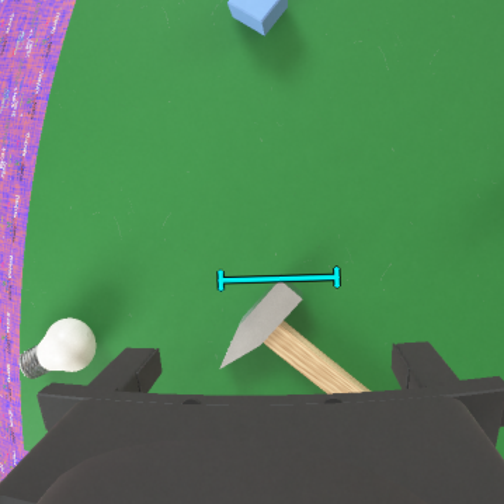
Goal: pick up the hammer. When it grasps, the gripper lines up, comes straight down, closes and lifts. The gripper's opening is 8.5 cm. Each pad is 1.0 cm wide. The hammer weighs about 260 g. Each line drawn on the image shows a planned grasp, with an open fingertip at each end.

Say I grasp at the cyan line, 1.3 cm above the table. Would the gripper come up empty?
Yes.
